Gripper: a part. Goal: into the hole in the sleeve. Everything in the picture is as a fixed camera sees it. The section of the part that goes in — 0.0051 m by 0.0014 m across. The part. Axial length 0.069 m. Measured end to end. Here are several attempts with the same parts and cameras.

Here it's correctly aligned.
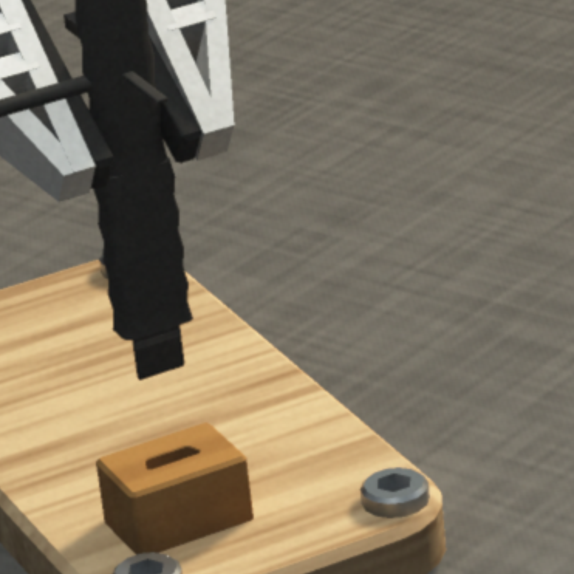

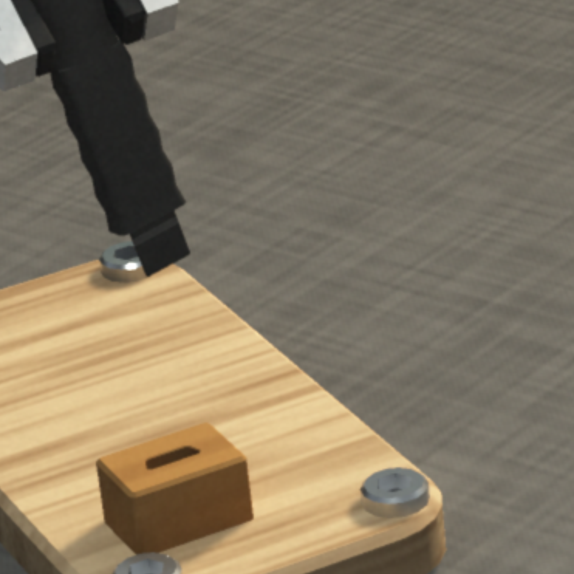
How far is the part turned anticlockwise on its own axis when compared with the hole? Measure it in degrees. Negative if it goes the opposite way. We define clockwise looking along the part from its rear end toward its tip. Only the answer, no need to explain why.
5.1
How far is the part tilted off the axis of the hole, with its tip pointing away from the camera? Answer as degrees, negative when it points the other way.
-5.9
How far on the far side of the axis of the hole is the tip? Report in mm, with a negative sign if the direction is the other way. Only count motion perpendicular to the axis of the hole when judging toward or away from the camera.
-1.0
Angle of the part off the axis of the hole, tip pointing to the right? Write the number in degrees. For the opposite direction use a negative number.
12.8
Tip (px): (166, 264)
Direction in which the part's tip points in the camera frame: [0.32, 0.87, 0.38]

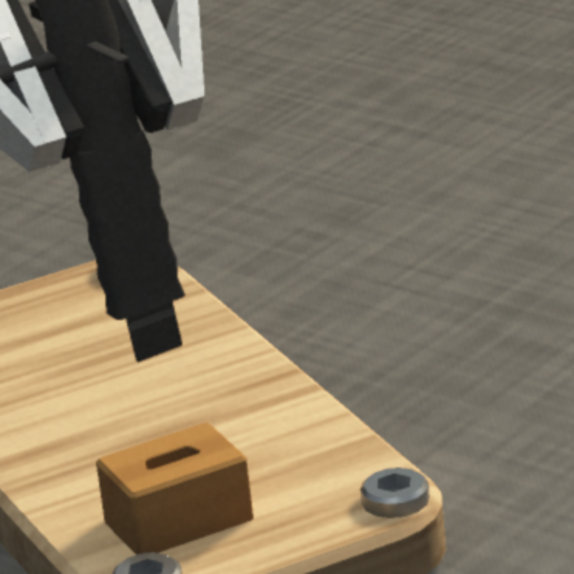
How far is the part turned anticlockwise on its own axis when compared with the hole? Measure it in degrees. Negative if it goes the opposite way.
0.6
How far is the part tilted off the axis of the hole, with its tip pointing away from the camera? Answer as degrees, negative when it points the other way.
-6.0
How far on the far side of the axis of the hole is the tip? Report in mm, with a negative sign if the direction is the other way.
-0.2
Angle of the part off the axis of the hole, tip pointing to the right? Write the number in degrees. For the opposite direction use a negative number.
5.5
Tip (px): (157, 352)
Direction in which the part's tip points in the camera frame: [0.19, 0.90, 0.38]

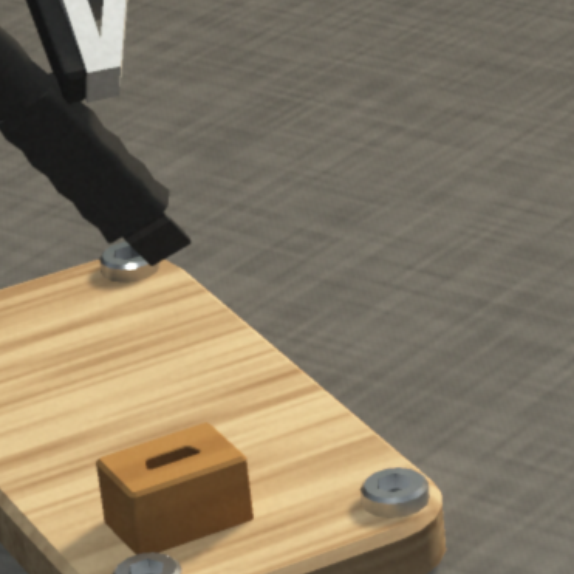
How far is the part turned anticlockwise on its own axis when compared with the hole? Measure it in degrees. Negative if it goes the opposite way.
-33.1
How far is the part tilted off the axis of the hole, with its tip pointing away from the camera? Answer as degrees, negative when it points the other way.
6.3
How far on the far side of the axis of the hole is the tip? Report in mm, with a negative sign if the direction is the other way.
3.4
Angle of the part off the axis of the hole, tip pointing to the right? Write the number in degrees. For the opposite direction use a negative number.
32.4
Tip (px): (172, 250)
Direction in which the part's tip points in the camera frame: [0.60, 0.63, 0.50]

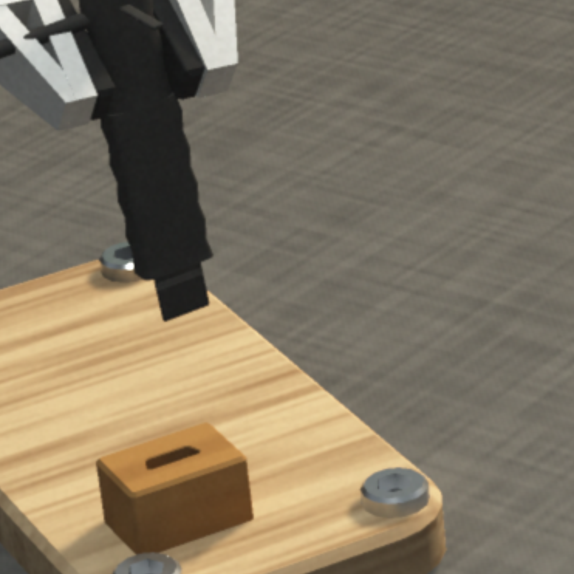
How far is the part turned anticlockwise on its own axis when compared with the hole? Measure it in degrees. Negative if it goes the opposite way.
-0.1
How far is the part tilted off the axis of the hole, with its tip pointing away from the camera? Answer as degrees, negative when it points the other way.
-2.9
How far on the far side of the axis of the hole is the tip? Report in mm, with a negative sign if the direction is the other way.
1.2
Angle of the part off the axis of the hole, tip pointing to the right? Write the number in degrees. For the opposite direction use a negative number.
4.7
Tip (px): (184, 311)
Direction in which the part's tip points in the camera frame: [0.18, 0.89, 0.43]

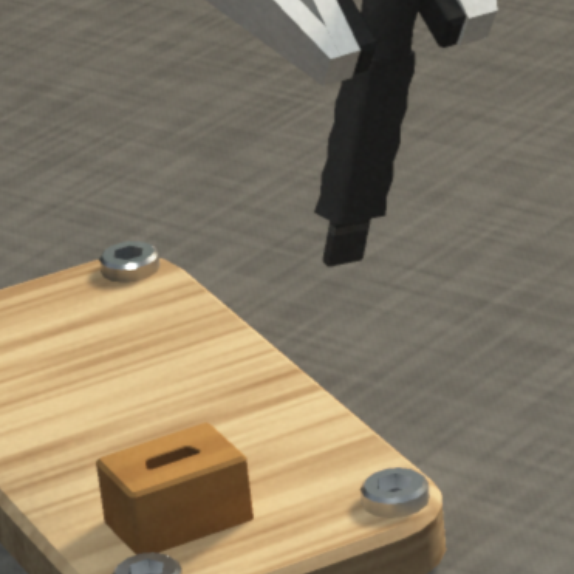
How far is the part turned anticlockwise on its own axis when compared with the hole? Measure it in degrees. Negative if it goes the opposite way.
17.6
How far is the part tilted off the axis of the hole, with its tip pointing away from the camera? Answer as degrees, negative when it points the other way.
-4.3
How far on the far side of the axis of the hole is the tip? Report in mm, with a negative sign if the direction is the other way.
9.9
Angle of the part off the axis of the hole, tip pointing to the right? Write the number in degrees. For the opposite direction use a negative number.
-15.9
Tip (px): (340, 261)
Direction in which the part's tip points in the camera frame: [-0.18, 0.91, 0.38]

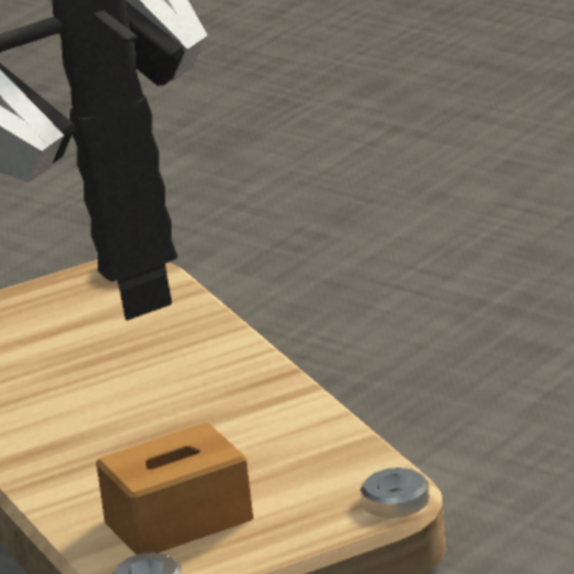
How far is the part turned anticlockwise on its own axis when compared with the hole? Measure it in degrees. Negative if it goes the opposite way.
-0.7
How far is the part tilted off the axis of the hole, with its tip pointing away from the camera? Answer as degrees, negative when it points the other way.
0.9
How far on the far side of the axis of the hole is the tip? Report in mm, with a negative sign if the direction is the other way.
1.2
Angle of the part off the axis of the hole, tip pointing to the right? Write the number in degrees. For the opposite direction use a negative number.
2.7
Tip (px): (146, 310)
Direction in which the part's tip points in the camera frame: [0.13, 0.86, 0.49]

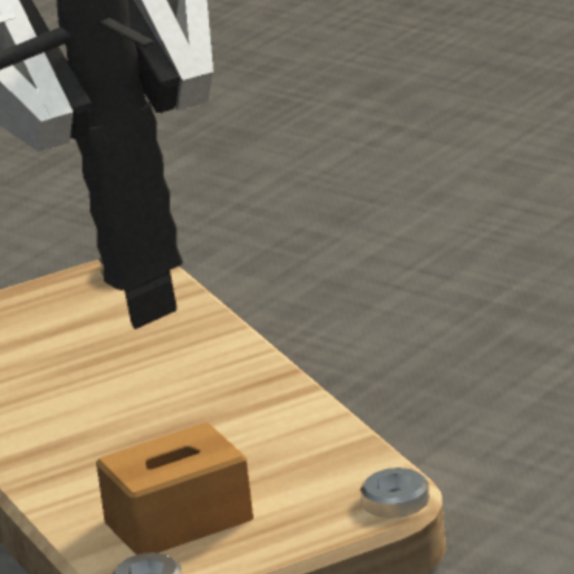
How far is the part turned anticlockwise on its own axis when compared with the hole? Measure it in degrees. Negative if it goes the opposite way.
6.9
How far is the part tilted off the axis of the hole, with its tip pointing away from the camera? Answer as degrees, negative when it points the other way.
1.4
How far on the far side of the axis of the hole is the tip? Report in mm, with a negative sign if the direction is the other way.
0.0
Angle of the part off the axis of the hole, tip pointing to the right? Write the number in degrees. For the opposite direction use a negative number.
3.0
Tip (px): (152, 318)
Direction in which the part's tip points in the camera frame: [0.14, 0.86, 0.49]
